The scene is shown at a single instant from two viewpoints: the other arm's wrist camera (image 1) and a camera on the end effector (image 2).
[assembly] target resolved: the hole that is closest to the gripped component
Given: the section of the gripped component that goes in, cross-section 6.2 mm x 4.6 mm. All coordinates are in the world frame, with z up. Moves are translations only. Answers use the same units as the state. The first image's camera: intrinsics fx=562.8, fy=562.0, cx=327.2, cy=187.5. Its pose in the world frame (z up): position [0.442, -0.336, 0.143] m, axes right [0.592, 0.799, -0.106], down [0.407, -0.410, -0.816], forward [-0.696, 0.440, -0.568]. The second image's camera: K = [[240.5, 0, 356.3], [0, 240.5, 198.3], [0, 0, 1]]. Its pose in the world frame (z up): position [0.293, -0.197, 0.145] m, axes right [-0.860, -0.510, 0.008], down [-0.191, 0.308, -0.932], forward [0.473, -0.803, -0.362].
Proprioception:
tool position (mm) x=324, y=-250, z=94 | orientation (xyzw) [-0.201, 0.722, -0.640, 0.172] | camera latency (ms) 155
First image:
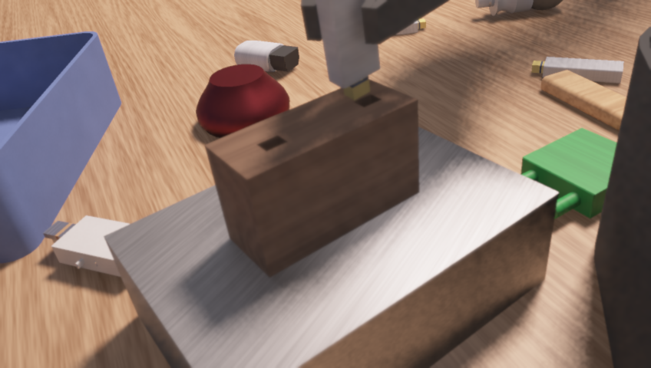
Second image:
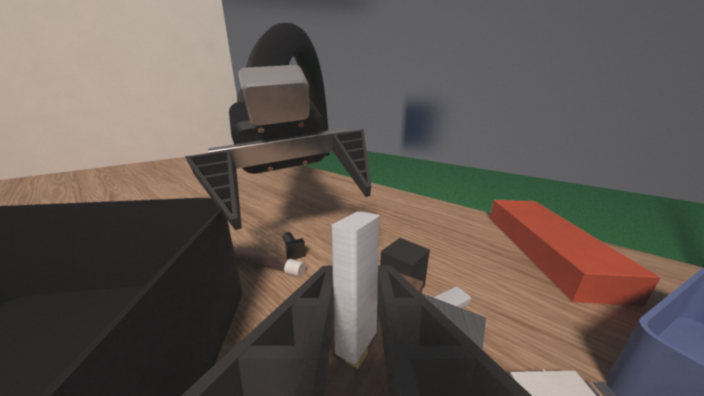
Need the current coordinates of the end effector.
x=324, y=-250, z=94
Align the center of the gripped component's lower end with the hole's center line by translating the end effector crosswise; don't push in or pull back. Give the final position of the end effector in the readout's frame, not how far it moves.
x=329, y=-250, z=94
